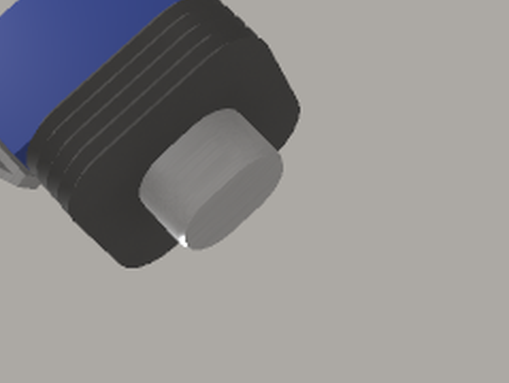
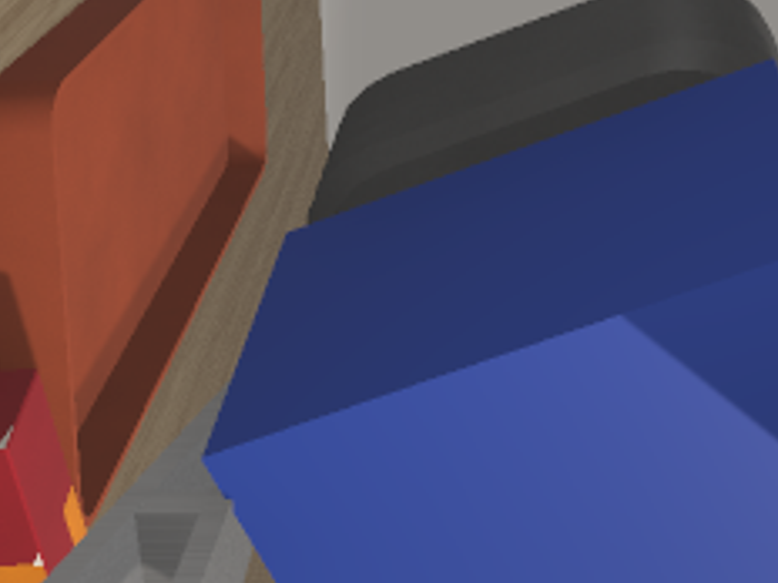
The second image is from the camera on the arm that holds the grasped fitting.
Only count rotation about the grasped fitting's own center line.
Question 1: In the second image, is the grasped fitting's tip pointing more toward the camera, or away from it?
away

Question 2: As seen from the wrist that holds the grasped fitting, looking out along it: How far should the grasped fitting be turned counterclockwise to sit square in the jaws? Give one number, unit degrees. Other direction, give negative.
-22

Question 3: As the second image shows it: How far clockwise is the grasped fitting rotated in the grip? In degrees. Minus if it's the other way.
-22
